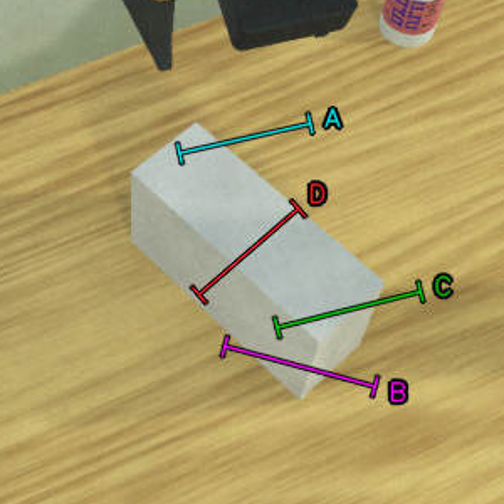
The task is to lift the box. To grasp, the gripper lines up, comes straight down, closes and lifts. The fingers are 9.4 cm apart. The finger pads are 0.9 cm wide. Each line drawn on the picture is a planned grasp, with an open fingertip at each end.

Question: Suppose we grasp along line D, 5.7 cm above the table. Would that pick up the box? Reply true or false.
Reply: true
